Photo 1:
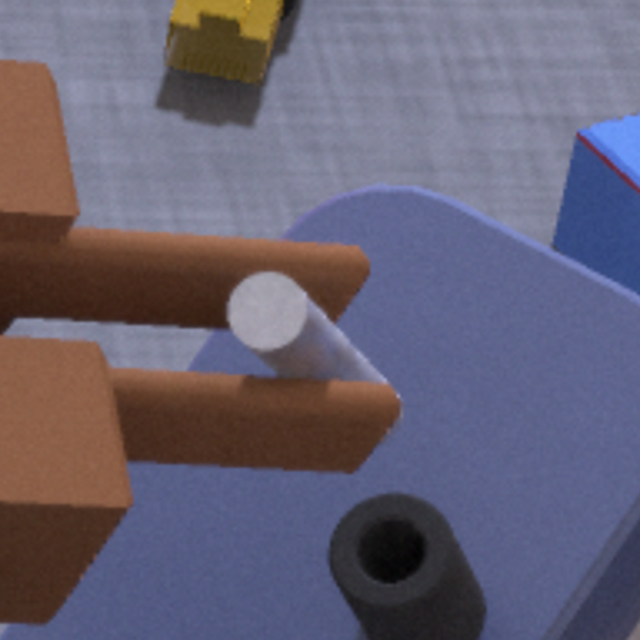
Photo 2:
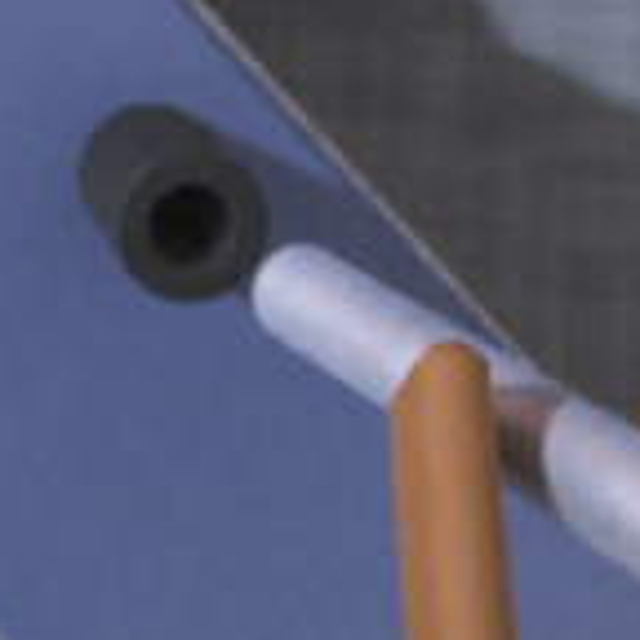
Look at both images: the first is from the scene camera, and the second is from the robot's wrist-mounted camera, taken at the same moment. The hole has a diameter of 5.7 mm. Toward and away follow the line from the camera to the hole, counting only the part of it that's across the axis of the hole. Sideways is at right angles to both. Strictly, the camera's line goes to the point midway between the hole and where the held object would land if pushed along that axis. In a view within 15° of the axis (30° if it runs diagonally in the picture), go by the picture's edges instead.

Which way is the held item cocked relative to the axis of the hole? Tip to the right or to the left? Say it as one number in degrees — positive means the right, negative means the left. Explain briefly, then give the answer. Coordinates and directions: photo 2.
Tip at [298, 291]
30 mm back along its center line: [616, 488]
If it were straight, that would be at [467, 486]
The difference has a component of 156.3 px to the right
At about 22.35 px/mm, that's 156.3 / 22.35 = 7.0 mm
Its back end leans asin(7.0 / 30) = 13° that way, so its tip points to the left
Final answer: -13

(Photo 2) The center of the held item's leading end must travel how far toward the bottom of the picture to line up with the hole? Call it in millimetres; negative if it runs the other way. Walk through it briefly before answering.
Tip at [298, 291], hole at [191, 227]
Gap along the axis ≈ 28.4 mm
Pushed straight in, it lands at [194, 173]
Its miss has a component of 54.2 px toward the top of the picture
Scale that way ≈ 14.61 px/mm
Offset = 54.2 / 14.61 = 3.7 mm
Final answer: 3.7

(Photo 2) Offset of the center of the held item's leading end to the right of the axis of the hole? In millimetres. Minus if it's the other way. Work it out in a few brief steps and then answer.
Tip at [298, 291], hole at [191, 227]
Gap along the axis ≈ 28.4 mm
Pushed straight in, it lands at [194, 173]
Its miss has a component of 3.1 px to the right
Scale that way ≈ 14.68 px/mm
Offset = 3.1 / 14.68 = 0.2 mm
Final answer: 0.2

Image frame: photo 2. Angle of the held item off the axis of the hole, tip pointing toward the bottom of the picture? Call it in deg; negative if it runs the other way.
-1

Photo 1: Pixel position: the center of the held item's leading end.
[367, 412]

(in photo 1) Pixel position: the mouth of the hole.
[390, 550]

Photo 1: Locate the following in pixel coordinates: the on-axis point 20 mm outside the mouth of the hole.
[342, 462]

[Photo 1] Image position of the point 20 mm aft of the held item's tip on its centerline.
[326, 371]

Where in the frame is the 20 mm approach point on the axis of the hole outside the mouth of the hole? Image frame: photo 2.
[259, 313]

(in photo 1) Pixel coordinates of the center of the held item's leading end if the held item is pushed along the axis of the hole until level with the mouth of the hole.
[433, 539]
